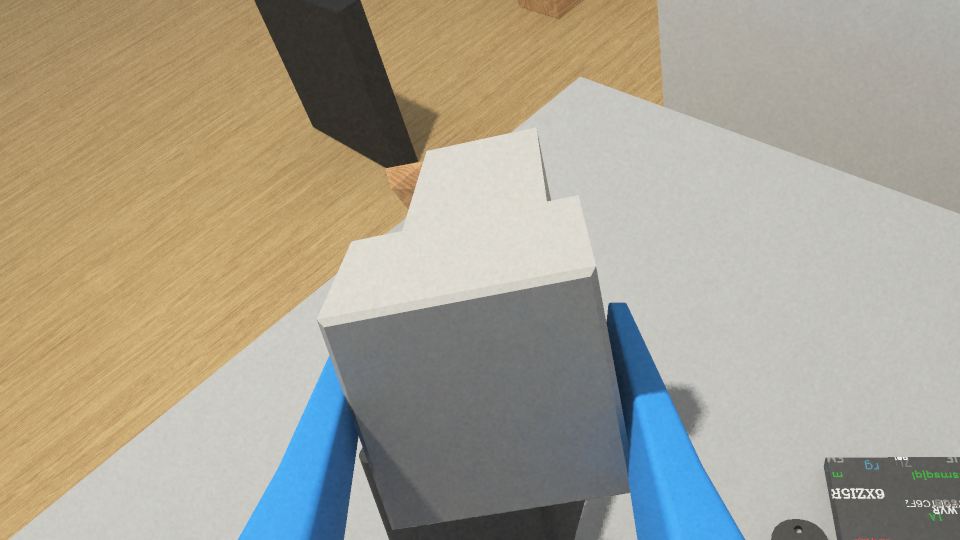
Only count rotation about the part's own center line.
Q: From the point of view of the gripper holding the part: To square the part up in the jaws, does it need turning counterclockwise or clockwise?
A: clockwise
